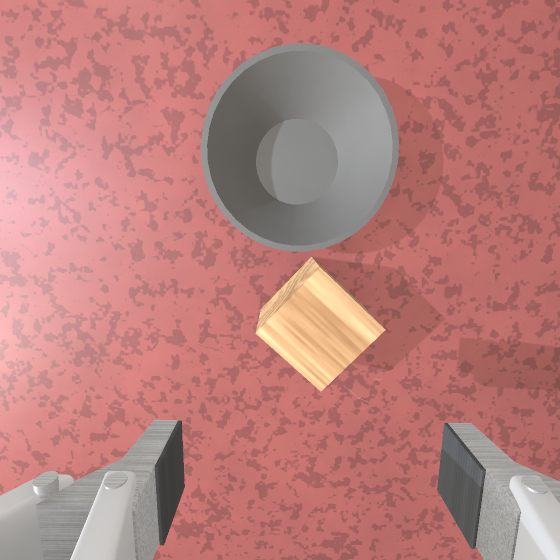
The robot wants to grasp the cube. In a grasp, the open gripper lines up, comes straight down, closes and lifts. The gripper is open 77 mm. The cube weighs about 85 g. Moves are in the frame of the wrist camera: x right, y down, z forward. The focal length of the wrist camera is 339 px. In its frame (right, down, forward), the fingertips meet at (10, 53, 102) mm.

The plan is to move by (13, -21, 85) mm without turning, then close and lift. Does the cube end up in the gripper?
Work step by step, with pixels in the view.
Open fingertips: (251, 336) and (391, 337)
Their height above the table: 57 mm
Way in: clear.
Between the pads: nothing. They close 5 mm short of it.
Answer: No

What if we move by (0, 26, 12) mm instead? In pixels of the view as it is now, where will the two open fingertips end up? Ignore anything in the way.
(193, 514) and (423, 516)

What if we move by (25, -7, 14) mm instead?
(269, 411) and (495, 414)
